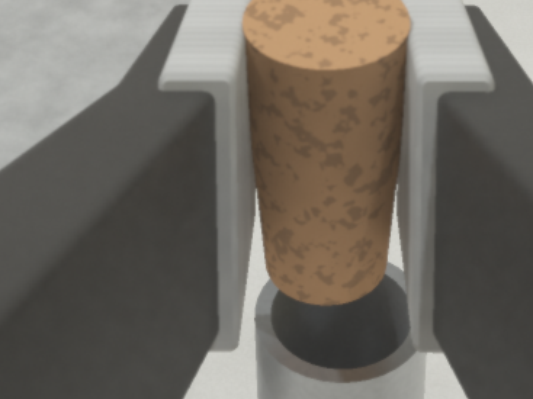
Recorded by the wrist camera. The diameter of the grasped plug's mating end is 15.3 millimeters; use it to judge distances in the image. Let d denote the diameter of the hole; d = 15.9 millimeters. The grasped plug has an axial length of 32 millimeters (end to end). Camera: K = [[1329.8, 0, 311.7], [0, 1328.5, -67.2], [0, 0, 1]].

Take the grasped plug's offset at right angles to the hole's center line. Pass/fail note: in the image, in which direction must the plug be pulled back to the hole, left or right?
Right

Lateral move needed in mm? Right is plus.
1.7 mm
